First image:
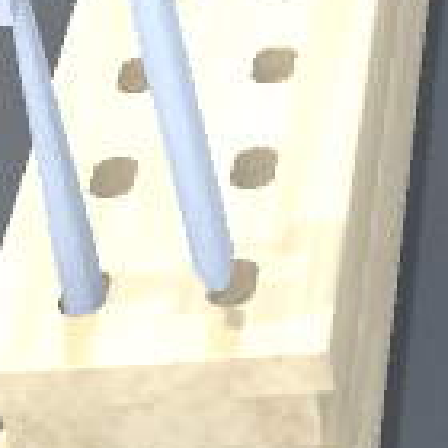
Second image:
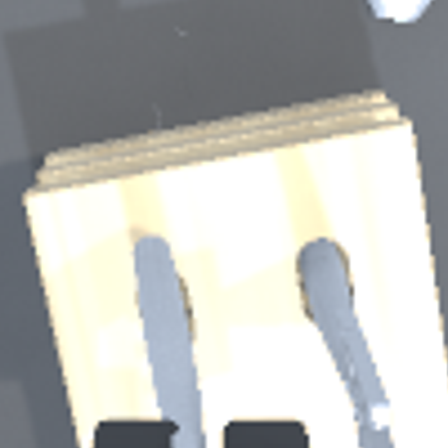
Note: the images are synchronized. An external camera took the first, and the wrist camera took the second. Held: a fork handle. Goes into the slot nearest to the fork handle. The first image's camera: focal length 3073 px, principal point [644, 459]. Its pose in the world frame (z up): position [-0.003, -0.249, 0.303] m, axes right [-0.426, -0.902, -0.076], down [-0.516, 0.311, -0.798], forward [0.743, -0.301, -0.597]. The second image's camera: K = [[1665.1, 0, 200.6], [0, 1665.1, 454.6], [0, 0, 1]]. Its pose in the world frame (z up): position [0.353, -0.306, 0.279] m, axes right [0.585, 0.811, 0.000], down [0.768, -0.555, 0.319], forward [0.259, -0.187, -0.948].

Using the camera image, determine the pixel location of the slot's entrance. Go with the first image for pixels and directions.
[232, 282]

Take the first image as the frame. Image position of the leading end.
[219, 281]

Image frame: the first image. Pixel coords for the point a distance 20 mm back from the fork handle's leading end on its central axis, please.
[191, 165]

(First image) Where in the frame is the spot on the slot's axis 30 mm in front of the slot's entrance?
[201, 116]

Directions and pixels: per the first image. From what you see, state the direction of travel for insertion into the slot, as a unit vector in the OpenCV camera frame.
[0.08, 0.80, 0.60]

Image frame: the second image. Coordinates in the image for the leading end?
[154, 265]

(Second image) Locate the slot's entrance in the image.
[165, 312]

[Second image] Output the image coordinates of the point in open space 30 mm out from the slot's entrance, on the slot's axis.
[161, 368]

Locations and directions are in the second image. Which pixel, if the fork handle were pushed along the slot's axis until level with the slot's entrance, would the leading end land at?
[155, 256]

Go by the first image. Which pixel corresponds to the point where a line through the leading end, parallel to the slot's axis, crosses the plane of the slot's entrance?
[225, 312]

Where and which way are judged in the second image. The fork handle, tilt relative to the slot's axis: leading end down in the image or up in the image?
up

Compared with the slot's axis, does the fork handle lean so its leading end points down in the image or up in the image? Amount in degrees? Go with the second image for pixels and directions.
4 degrees up

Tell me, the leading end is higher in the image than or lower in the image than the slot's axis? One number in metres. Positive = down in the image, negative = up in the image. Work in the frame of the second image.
-0.0083

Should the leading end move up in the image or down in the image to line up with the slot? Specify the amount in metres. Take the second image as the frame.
0.0083 m down

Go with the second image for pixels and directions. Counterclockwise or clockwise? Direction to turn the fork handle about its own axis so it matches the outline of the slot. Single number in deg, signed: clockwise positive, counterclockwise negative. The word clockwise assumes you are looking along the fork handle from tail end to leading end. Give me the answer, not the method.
0

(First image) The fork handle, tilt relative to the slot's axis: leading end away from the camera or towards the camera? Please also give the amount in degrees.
5 degrees towards
